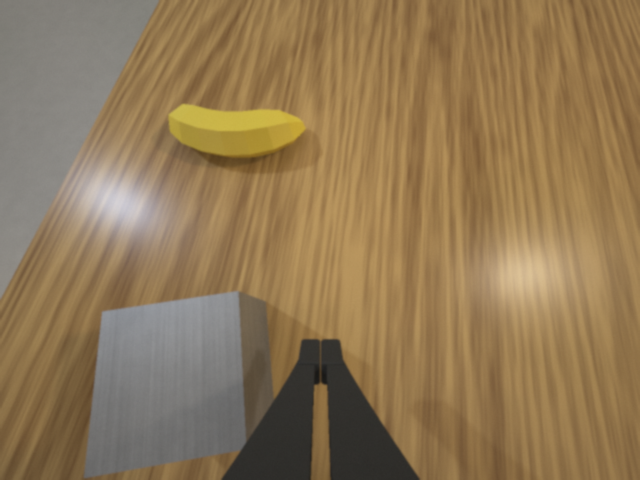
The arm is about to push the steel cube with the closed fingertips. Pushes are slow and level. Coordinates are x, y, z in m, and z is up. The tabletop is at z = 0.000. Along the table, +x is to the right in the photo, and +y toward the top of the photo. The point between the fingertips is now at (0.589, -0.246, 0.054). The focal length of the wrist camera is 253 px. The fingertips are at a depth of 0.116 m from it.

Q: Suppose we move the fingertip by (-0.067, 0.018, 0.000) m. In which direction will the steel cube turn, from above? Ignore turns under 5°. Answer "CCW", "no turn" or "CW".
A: CCW
